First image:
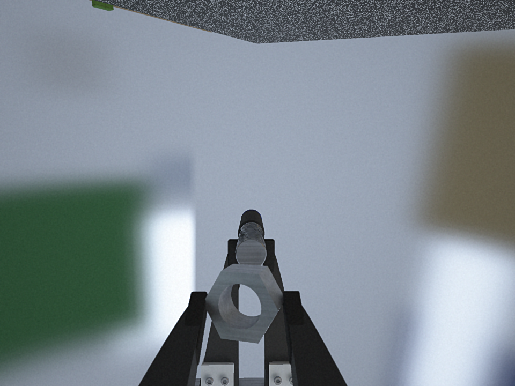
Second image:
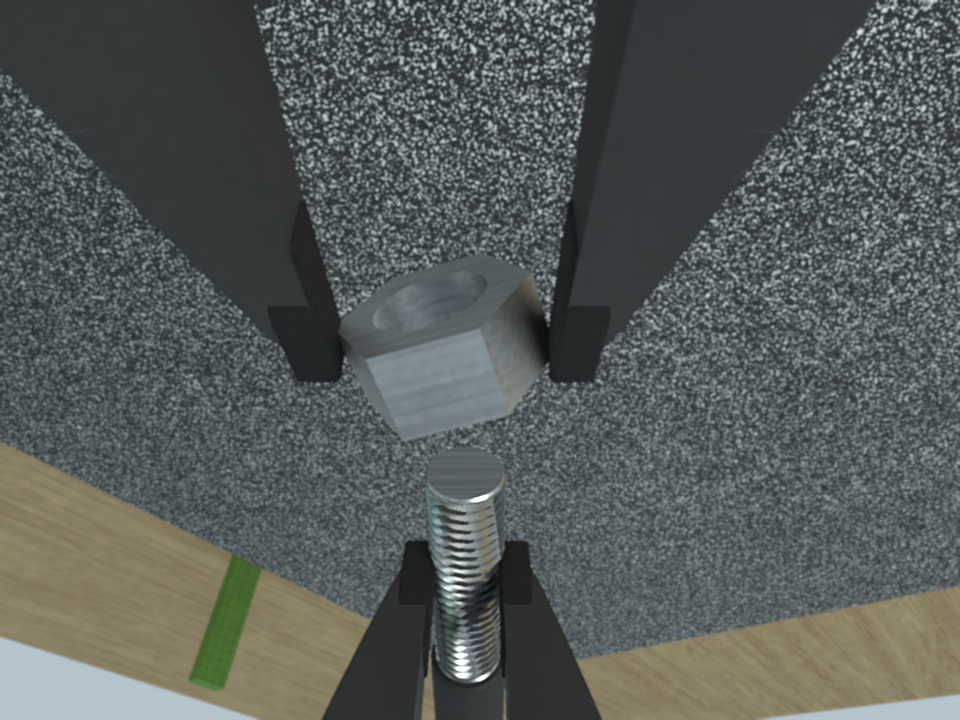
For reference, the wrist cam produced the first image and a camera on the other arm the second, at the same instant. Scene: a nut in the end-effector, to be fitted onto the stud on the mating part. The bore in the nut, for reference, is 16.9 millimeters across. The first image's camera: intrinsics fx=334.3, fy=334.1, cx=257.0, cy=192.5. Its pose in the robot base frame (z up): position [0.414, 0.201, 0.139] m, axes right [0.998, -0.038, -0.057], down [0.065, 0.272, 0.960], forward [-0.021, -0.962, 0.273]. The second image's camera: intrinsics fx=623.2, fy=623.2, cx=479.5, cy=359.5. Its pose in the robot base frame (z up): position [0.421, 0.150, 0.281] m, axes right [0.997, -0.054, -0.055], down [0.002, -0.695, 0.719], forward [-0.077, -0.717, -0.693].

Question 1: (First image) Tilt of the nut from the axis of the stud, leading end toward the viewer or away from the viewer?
Away
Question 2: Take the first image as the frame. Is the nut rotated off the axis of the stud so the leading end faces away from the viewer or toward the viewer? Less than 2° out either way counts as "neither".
Away
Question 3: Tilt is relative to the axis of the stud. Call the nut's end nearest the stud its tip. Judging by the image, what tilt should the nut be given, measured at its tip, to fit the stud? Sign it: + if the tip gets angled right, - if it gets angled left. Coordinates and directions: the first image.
-17°
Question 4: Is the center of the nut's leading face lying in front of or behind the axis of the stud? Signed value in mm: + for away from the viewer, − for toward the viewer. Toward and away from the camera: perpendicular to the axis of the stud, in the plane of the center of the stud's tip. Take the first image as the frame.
10.5
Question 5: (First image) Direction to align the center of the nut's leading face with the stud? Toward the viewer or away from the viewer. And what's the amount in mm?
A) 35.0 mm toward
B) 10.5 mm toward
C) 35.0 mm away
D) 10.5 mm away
B
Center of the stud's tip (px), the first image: [251, 254]
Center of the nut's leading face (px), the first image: [250, 295]
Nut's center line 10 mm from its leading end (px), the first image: [242, 303]
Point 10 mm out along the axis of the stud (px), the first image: [250, 259]
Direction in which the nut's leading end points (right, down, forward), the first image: [0.28, 0.00, 0.96]
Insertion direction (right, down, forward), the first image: [-0.02, -0.05, 1.00]
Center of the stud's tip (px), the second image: [465, 471]
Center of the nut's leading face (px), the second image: [459, 378]
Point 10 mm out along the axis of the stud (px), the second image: [464, 430]
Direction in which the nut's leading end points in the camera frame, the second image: [0.29, 0.82, 0.48]
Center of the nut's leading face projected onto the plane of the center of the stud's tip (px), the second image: [462, 513]
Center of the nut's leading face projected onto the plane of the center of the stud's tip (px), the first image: [250, 275]
